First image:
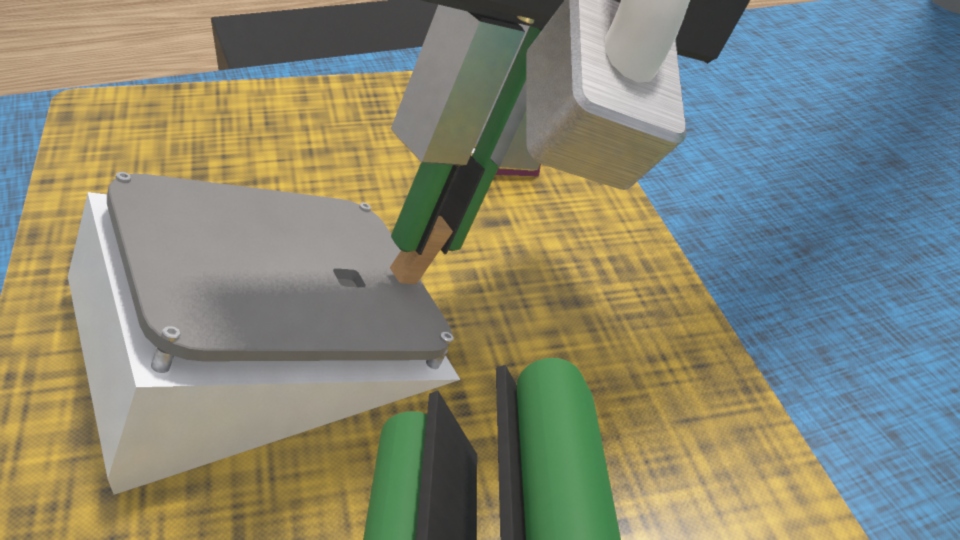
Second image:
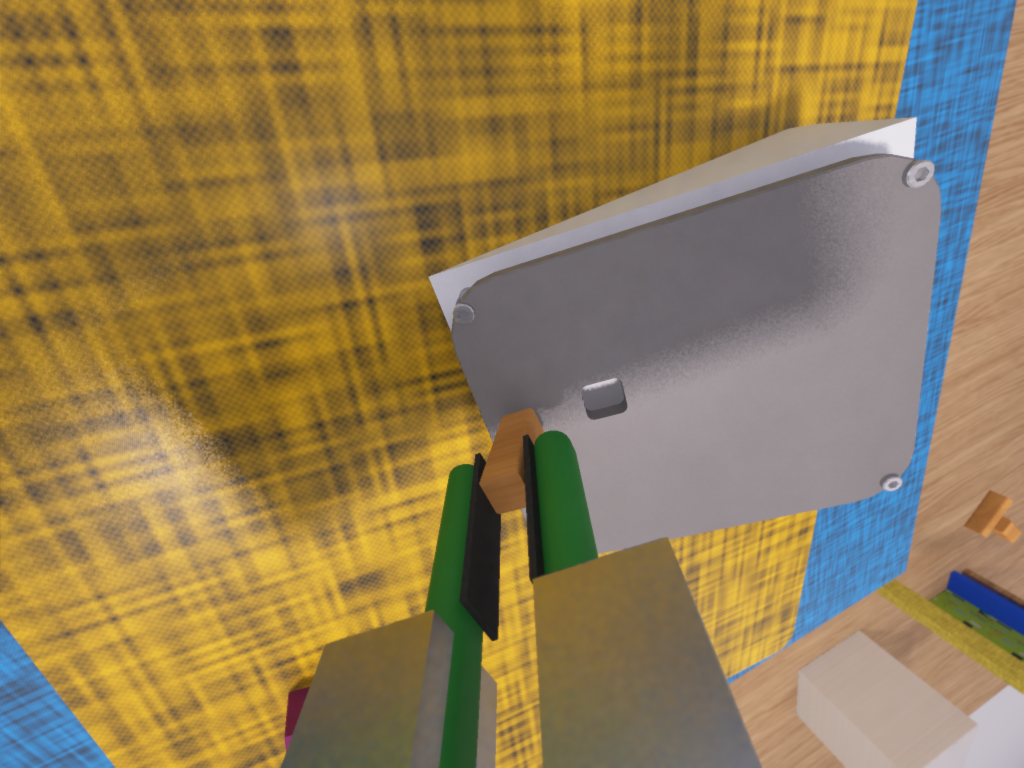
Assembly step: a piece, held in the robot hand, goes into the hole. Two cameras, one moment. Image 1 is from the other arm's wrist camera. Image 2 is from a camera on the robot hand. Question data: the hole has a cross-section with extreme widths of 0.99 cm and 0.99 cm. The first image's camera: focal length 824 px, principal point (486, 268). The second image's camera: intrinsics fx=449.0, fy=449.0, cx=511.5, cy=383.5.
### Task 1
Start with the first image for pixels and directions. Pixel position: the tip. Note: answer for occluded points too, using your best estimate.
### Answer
(403, 275)
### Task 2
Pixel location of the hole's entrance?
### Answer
(349, 277)
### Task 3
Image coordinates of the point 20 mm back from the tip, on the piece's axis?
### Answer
(432, 232)
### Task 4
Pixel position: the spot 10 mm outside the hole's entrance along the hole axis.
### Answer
(359, 254)
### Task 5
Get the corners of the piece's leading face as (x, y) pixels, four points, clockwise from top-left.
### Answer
(388, 266), (407, 267), (418, 284), (399, 283)
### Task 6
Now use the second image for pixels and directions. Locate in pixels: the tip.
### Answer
(523, 426)
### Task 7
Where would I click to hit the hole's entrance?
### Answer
(604, 399)
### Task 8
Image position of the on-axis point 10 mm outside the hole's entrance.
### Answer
(611, 422)
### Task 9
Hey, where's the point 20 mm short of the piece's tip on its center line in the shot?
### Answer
(509, 478)
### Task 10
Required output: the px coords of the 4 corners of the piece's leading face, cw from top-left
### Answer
(499, 417), (532, 406), (546, 436), (514, 445)
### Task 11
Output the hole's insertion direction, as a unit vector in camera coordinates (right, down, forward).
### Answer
[0.02, -0.47, 0.88]
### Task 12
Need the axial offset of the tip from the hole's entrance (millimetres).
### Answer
2.6 mm
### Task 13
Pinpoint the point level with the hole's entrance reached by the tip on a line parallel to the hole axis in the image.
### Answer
(523, 420)
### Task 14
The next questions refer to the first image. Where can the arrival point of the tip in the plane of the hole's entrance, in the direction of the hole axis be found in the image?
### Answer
(400, 281)
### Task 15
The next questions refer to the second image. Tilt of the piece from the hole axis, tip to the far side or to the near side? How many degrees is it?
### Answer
Far side, 3 degrees
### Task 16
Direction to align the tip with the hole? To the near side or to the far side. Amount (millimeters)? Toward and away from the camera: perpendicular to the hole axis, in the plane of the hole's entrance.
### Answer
Near side, 2.8 mm
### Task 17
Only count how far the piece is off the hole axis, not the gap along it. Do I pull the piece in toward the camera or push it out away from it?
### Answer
Pull it in toward the camera, 2.8 mm.
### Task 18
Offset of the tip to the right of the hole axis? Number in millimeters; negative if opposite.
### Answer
-20.2
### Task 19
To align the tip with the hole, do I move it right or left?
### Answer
Right
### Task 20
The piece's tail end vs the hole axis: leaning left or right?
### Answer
Left
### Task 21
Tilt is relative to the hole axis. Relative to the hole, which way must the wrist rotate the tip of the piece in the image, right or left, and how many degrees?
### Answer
Left, 7 degrees
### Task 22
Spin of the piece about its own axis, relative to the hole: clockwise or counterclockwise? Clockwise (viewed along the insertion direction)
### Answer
Counterclockwise
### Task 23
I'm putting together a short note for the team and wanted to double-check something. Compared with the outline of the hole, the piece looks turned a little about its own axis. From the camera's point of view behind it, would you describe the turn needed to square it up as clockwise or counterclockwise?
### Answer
Clockwise
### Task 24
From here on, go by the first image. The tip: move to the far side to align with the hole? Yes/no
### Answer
No
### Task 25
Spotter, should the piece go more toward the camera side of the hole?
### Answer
Yes
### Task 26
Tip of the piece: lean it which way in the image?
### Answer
Right
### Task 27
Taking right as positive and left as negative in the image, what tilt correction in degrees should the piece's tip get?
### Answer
8°
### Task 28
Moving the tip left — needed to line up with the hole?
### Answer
Yes
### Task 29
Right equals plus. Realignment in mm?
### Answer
-16.5 mm
